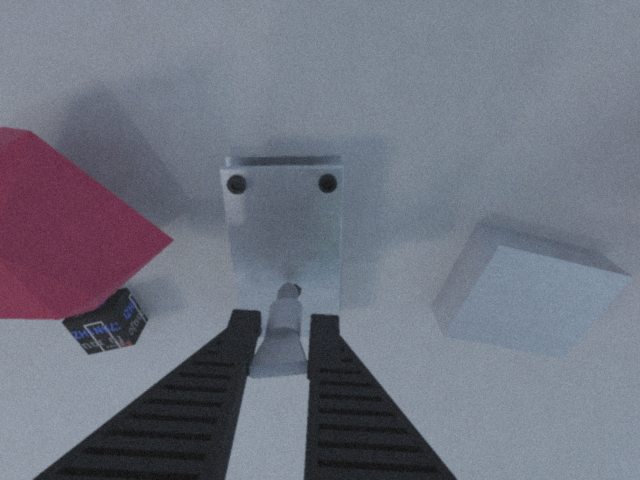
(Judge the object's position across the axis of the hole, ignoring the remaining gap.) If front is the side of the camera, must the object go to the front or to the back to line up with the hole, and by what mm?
To the back, 5.2 mm.
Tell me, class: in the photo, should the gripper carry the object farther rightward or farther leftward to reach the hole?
It should carry it farther rightward.
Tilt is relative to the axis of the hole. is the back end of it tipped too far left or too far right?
left
